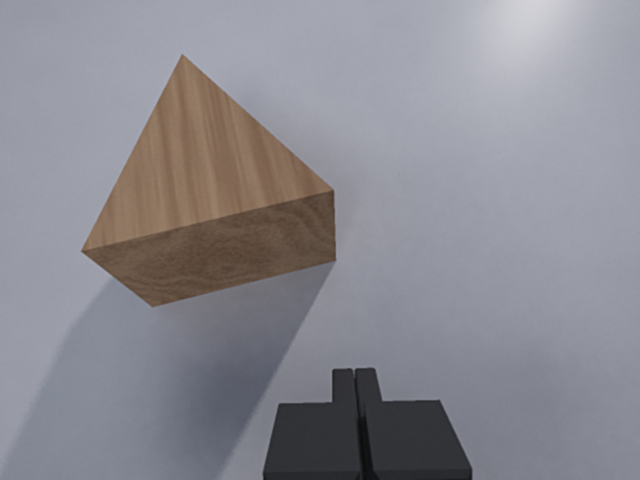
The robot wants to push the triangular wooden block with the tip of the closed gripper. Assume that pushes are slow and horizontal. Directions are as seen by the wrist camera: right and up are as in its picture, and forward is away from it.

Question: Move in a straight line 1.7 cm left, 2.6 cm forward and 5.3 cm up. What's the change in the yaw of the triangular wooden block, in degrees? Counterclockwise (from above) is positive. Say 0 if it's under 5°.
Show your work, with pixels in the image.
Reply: The push goes from (354, 406) to (295, 213).
In the image, it goes mostly up.
The center of mass is at (220, 200). Projected to the push's height, it's at (229, 219).
The push's line passes right of the center of mass.
Pushing up, right of the center of mass, turns it counterclockwise.
Answer: 34
